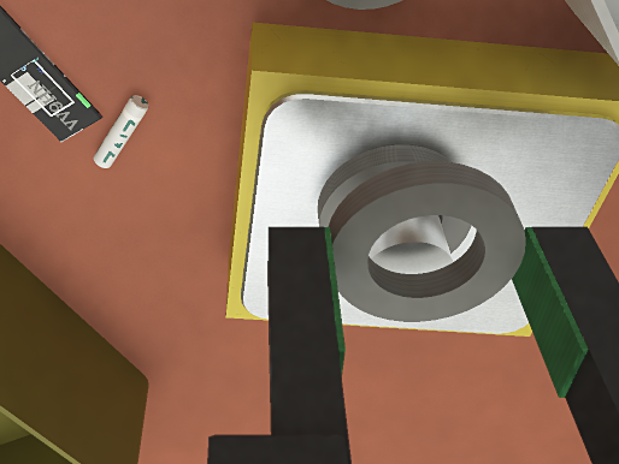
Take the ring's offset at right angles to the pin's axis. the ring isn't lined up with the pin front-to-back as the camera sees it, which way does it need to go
back, away from the camera
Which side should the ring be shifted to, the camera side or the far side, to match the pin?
The far side, 22 mm.
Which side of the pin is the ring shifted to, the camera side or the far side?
The camera side, 22 mm.
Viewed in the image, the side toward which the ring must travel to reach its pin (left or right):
Left
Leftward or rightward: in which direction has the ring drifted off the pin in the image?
Rightward
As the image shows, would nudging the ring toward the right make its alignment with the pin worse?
Yes
